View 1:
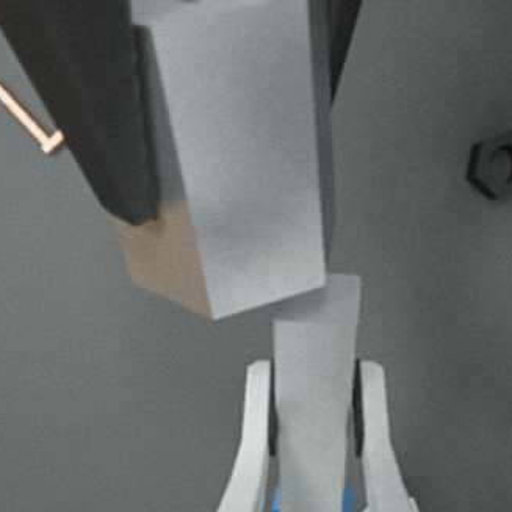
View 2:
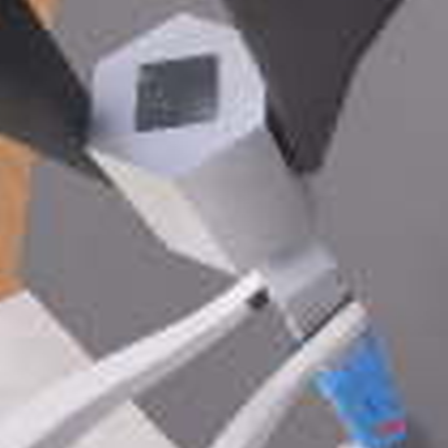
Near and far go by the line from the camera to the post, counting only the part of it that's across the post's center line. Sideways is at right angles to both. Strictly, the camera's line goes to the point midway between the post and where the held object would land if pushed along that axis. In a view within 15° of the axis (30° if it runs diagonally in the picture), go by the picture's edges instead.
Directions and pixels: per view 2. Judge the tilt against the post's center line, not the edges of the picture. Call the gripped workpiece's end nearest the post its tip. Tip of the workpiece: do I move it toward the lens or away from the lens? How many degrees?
Away from the lens, 4.6°
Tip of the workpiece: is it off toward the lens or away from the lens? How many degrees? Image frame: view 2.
Toward the lens, 4.6°
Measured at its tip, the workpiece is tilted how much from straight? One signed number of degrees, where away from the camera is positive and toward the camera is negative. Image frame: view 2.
-4.6°
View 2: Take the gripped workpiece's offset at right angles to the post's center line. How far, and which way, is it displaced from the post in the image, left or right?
2 mm left
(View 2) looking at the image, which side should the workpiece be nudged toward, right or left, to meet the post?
right
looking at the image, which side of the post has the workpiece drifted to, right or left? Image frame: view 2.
left
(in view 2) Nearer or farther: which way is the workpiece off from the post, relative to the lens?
Farther
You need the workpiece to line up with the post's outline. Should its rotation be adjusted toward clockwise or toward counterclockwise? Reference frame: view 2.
It should be adjusted toward counterclockwise.
